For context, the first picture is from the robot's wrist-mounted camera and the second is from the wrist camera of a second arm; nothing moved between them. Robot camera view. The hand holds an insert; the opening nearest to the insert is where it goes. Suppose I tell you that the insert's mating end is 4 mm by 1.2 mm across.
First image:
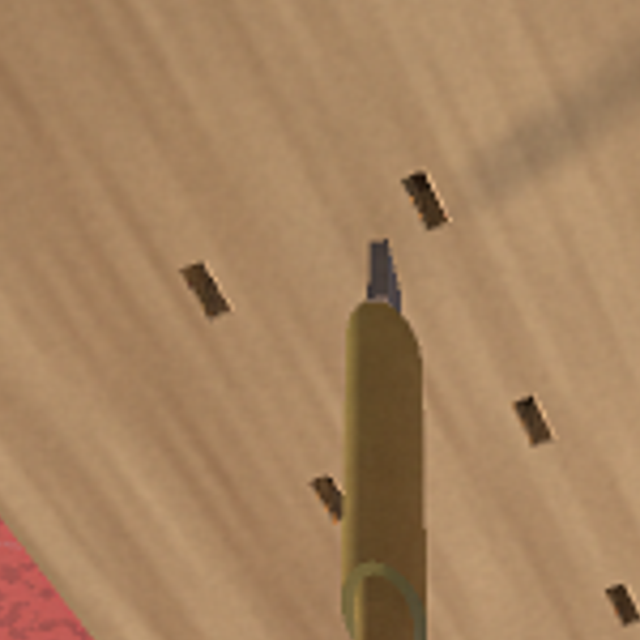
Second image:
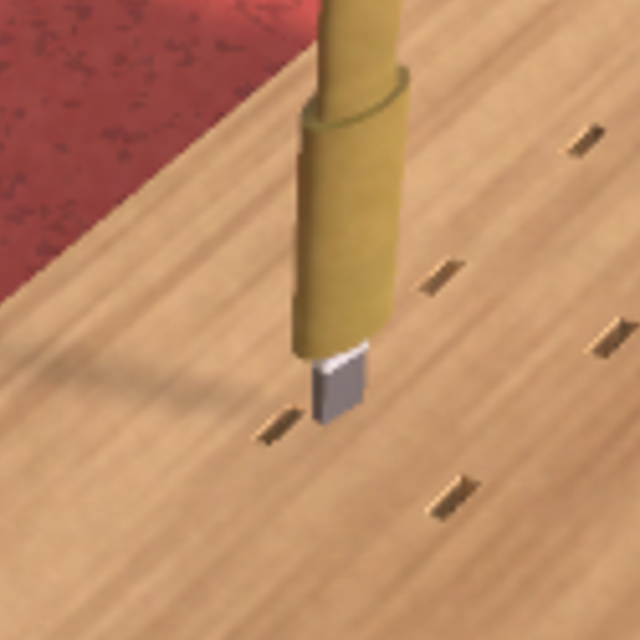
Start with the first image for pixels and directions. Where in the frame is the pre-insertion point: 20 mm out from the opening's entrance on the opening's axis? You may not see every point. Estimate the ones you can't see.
[474, 413]
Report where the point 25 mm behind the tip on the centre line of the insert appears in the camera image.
[384, 561]
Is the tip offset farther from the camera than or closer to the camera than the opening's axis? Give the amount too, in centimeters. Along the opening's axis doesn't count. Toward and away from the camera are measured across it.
farther, 0.28 cm
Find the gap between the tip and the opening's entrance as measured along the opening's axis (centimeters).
0.17 cm
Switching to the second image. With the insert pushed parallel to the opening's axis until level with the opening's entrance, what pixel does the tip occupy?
[338, 427]
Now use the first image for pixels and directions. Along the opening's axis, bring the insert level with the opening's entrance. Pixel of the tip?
[381, 248]
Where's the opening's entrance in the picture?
[425, 201]
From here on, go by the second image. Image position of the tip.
[337, 409]
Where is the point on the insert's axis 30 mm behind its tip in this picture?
[356, 84]
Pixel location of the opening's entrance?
[279, 424]
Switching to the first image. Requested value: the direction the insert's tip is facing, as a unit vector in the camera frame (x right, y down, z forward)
[0.00, -0.72, 0.69]
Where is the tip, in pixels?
[384, 264]
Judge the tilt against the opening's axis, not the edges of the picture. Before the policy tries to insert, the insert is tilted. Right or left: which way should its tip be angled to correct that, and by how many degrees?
Left, 7 degrees
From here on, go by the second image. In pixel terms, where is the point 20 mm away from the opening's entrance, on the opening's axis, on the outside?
[256, 208]
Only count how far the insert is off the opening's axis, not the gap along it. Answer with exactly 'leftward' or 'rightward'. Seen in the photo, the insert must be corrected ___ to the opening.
leftward
